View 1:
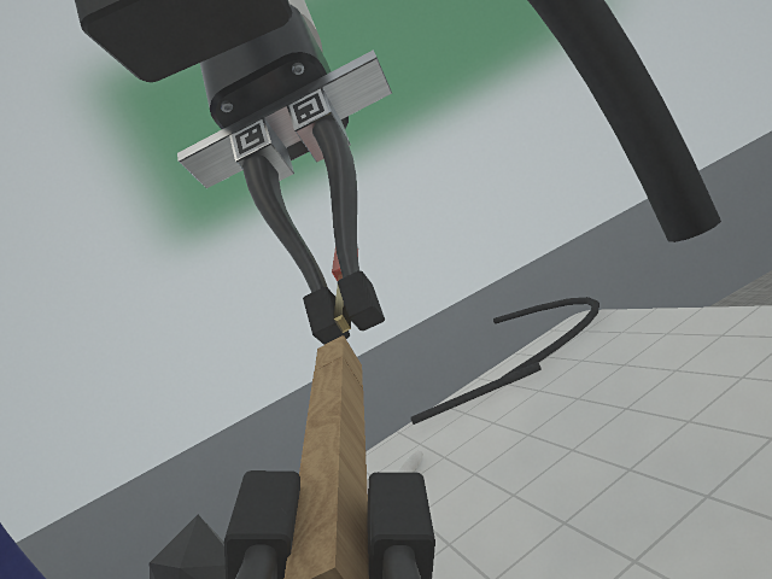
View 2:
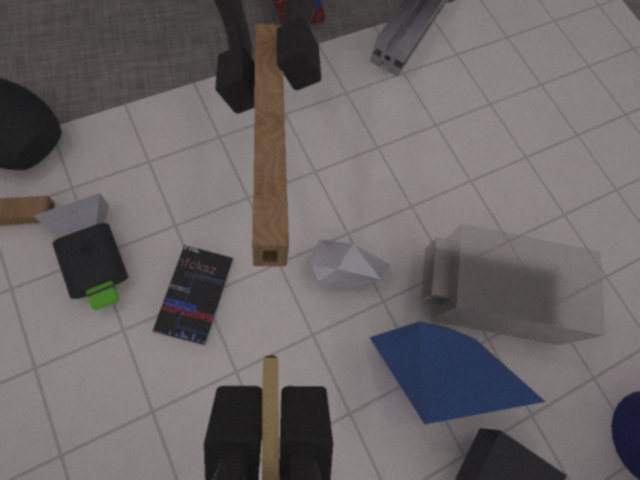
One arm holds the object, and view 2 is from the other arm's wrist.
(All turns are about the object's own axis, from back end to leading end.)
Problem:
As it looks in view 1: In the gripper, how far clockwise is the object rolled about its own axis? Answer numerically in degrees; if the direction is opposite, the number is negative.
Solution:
-30.7
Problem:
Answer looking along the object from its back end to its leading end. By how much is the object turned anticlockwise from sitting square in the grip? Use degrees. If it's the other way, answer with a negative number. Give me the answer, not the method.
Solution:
30.7
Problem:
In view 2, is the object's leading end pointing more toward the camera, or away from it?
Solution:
toward
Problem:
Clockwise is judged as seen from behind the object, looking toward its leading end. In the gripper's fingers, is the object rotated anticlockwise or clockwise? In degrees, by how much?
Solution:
anticlockwise, 30.7°
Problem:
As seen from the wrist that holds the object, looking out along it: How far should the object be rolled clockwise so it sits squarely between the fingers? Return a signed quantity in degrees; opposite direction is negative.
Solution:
30.7
